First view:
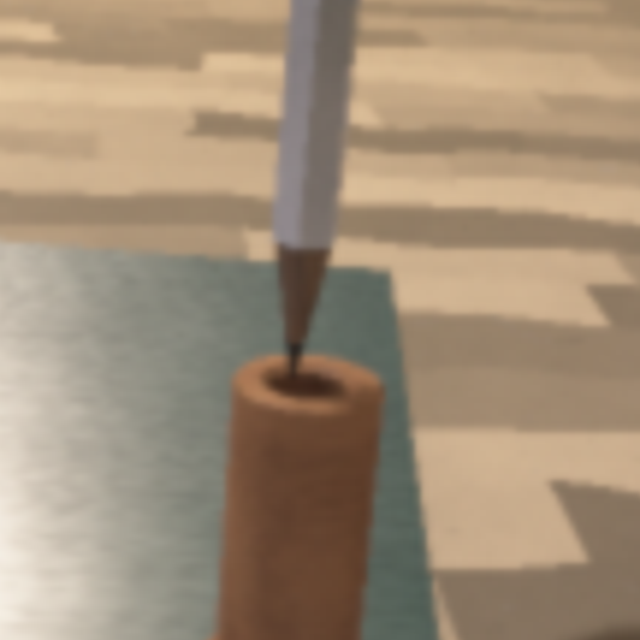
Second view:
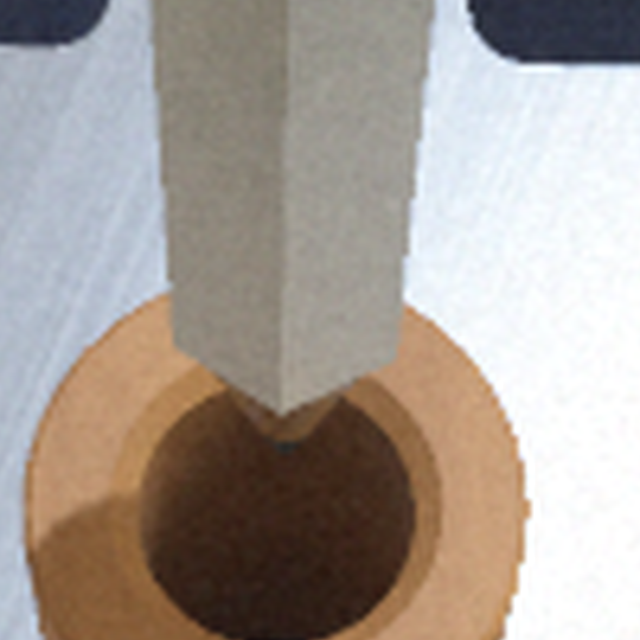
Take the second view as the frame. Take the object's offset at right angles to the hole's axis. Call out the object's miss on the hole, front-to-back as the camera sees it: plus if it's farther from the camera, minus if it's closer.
+2.5 mm
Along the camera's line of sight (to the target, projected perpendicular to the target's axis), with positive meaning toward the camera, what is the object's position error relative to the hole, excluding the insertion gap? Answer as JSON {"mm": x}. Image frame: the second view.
{"mm": -2.5}
